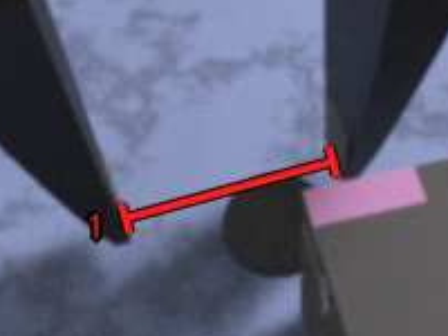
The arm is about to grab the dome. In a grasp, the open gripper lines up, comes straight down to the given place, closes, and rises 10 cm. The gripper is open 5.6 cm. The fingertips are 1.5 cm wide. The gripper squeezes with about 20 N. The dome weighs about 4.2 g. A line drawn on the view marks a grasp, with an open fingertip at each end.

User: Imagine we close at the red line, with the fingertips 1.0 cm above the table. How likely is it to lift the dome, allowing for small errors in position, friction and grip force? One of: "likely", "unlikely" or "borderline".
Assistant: unlikely
